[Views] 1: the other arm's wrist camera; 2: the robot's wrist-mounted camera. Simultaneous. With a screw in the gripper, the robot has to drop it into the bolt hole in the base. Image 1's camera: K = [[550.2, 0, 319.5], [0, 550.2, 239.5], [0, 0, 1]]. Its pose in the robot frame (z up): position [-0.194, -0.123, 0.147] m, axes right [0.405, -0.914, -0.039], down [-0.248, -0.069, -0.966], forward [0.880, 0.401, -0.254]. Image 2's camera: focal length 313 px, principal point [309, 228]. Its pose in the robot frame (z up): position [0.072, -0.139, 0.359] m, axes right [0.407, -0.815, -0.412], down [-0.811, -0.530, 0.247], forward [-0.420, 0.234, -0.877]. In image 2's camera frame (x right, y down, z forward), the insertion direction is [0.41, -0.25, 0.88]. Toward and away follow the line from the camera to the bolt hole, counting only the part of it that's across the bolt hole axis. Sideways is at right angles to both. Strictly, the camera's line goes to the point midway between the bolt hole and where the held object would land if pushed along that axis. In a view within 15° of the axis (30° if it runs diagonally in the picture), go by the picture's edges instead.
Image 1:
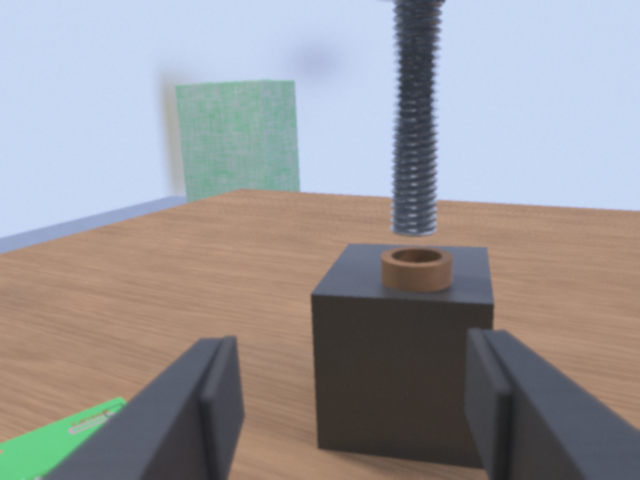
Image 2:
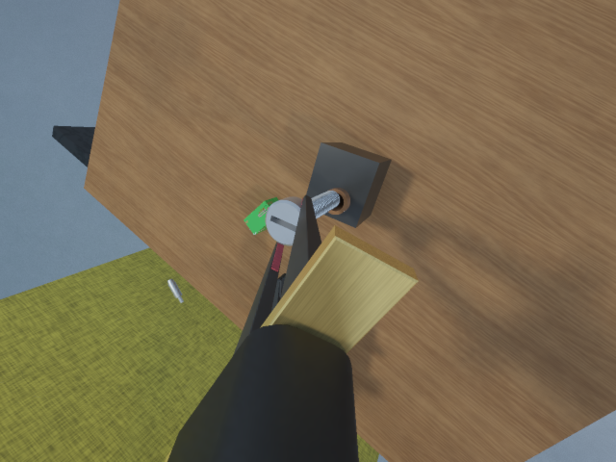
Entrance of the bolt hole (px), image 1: [416, 255]
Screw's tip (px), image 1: [413, 231]
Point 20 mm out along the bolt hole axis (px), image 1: [416, 197]
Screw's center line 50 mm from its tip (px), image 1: [416, 78]
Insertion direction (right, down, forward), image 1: [0.04, 0.97, 0.25]
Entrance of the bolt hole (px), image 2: [334, 201]
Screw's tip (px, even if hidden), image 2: [331, 199]
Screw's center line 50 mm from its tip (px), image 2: [309, 211]
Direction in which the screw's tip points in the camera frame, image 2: [0.40, -0.26, 0.88]
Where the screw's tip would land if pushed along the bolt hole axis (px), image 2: [334, 197]
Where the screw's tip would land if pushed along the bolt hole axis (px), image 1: [413, 252]
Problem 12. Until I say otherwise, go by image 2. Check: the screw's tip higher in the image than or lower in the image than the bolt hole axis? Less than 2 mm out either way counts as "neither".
Higher
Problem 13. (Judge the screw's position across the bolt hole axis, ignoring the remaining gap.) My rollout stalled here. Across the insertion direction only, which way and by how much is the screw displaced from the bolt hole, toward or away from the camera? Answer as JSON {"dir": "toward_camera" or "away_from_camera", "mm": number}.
{"dir": "toward_camera", "mm": 2}
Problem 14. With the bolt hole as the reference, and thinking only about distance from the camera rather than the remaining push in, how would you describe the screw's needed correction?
Further from the camera
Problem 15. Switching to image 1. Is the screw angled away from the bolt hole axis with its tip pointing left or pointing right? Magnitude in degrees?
Left, 1°
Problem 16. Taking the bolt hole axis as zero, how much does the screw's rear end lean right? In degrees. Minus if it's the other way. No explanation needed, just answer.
1
